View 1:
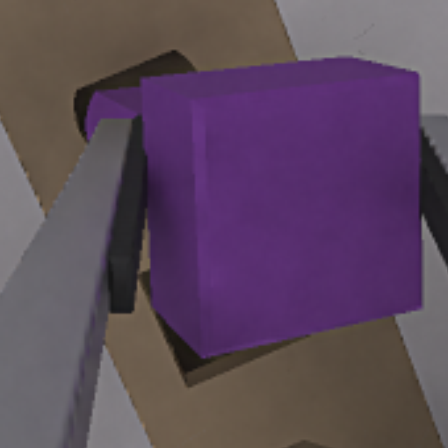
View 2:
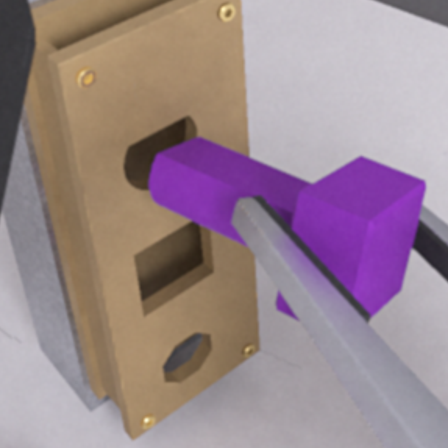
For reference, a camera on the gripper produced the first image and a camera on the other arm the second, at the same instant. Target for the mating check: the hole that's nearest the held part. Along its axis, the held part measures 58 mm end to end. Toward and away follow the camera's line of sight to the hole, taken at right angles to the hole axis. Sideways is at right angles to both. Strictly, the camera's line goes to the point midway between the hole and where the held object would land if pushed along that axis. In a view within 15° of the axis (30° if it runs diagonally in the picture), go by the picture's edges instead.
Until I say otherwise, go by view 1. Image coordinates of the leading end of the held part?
[145, 120]
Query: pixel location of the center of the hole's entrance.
[140, 105]
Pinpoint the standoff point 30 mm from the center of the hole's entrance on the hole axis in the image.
[156, 166]
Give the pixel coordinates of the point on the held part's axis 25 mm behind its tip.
[204, 152]
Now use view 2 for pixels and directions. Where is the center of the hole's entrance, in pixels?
[161, 151]
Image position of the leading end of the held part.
[174, 165]
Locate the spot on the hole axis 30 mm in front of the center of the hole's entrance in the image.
[238, 216]
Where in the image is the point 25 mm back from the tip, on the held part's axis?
[261, 203]
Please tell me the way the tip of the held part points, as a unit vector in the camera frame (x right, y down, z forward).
[-0.83, -0.30, 0.47]
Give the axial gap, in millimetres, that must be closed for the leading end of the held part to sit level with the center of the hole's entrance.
5.4 mm
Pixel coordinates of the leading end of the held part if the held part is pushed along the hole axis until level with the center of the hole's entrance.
[162, 154]
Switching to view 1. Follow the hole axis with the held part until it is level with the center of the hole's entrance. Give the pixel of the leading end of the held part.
[142, 111]
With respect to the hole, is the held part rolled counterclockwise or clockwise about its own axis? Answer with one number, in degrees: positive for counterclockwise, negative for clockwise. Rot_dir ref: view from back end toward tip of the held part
-20.5
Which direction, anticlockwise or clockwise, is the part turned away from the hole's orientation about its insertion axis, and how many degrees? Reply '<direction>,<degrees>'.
clockwise,20.5
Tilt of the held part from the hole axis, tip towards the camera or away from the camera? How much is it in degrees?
2.5 degrees away
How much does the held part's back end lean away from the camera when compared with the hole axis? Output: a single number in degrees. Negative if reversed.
-2.5
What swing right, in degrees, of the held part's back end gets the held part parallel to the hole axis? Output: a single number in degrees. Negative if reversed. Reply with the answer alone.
-16.0
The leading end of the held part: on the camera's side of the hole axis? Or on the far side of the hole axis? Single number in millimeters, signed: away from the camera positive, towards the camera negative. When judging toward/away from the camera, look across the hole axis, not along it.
1.1
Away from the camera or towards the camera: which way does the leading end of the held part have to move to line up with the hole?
Towards
